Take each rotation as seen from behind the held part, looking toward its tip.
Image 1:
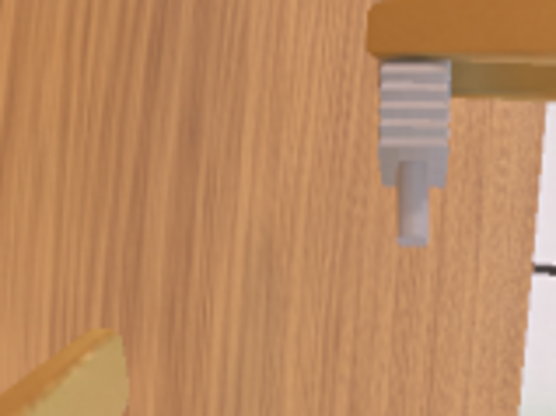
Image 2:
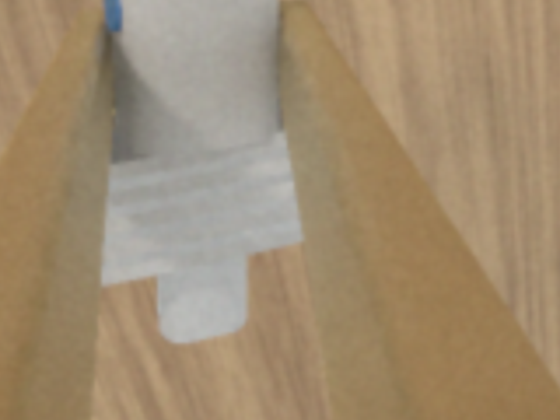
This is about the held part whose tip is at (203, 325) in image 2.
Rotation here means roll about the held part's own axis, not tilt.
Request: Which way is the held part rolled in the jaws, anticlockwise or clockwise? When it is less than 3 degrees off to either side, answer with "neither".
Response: anticlockwise
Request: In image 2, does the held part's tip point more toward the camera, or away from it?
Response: away
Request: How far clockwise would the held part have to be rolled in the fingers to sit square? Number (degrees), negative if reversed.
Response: 18.9
